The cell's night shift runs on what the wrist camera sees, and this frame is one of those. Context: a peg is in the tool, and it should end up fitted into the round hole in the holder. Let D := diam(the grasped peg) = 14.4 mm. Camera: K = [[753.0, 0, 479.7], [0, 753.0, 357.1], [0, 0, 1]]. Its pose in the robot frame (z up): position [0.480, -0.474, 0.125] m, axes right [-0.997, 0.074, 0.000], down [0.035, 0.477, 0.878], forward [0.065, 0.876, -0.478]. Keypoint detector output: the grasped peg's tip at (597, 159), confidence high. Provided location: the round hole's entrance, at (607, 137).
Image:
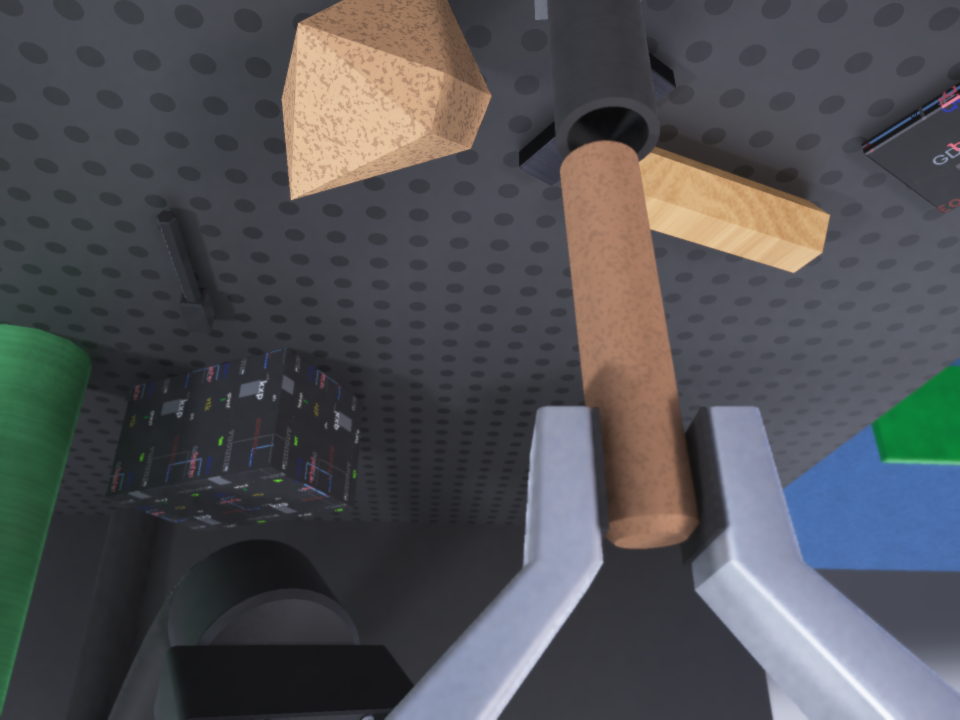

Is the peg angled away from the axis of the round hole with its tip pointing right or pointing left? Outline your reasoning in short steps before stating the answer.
Tip at (597, 159)
50 mm back along its center line: (632, 409)
If it were straight, that would be at (622, 404)
The difference has a component of 9.6 px right
At about 6.56 px/mm, that's 9.6 / 6.56 = 1.5 mm
Its tail end leans asin(1.5 / 50) = 2° that way, so its tip points left
Final answer: left

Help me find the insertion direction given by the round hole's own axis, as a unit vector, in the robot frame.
[0.00, 0.00, -1.00]

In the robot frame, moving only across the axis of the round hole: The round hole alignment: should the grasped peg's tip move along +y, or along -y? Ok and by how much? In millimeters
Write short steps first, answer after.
Move right ≈ 2.2 mm, along [-0.99, -0.14, 0.00]
Move farther from the camera ≈ -3.6 mm, along [-0.14, 0.99, 0.00]
y: 2.2 × -0.14 + -3.6 × 0.99 = -3.9 mm
Final answer: -y, 3.9 mm

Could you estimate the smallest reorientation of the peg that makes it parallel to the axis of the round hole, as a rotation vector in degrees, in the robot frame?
[3, 2, 0]

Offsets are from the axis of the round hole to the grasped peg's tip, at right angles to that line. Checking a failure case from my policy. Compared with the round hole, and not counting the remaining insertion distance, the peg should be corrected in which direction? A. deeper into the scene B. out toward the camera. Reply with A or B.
B

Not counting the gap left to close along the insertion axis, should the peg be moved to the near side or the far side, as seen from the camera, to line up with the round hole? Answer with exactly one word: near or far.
near

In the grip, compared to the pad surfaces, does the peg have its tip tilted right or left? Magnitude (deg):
left, 2°

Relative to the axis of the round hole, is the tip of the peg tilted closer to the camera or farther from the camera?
closer
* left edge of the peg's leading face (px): (570, 164)
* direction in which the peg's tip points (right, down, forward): [-0.04, -0.90, 0.44]
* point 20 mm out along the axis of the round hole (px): (617, 224)
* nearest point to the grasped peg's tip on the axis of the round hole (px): (608, 144)
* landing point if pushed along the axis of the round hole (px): (597, 153)
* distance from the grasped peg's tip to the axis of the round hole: 4.2 mm
